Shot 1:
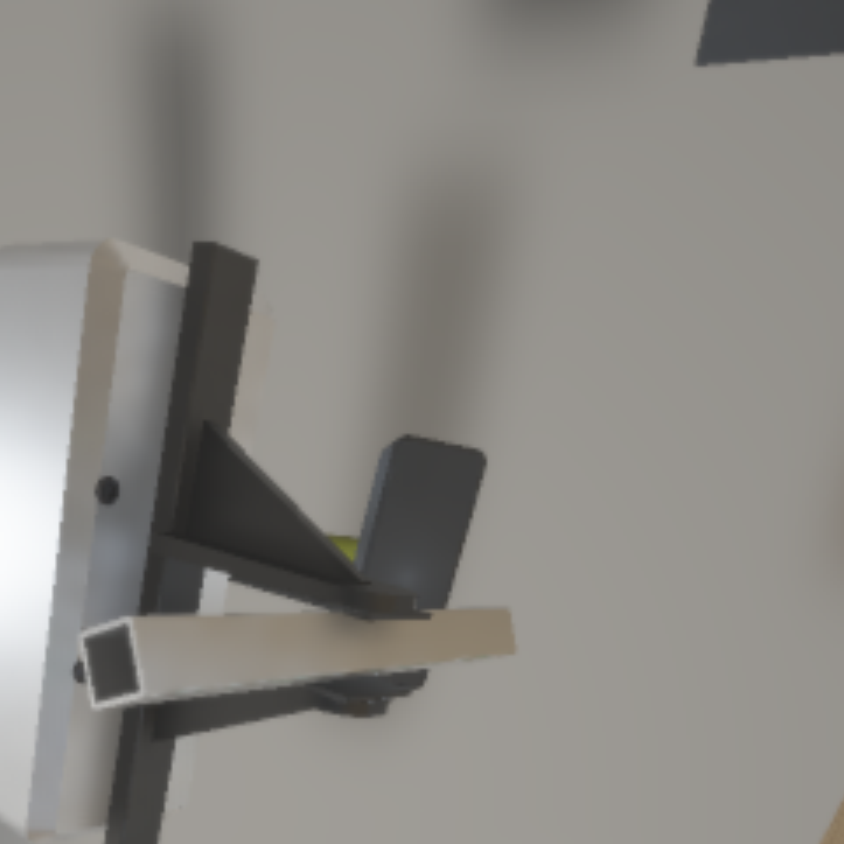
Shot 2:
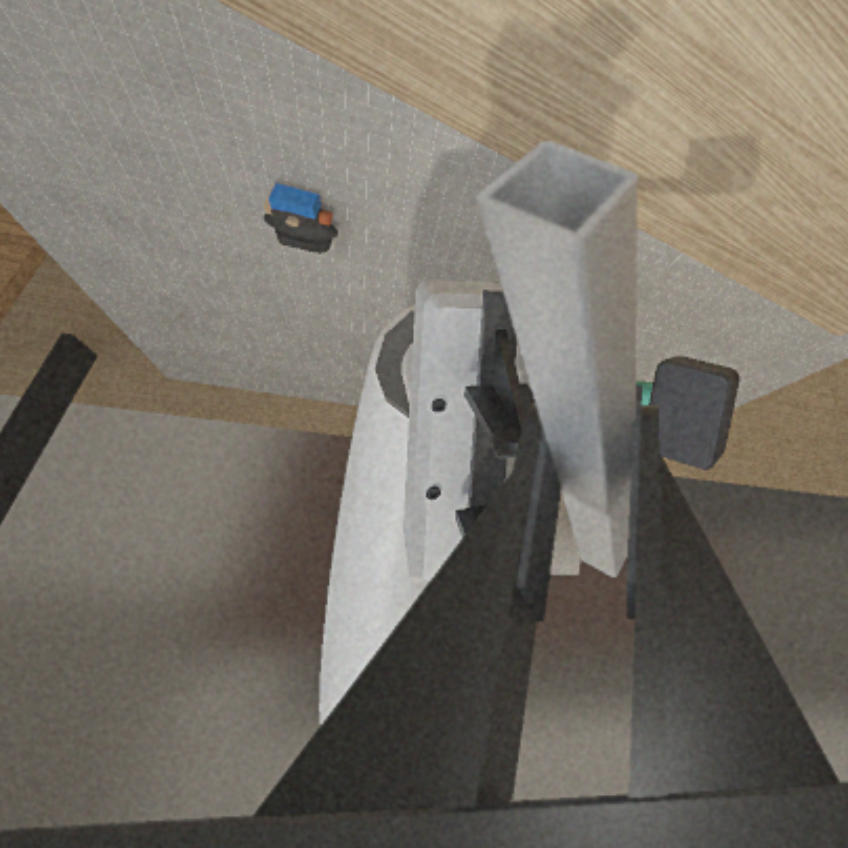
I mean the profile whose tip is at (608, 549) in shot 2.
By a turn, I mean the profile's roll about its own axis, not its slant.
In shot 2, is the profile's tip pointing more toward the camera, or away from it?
Away
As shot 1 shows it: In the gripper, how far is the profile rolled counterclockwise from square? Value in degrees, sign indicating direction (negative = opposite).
27
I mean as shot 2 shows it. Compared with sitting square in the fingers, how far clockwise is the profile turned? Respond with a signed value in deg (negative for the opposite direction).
27
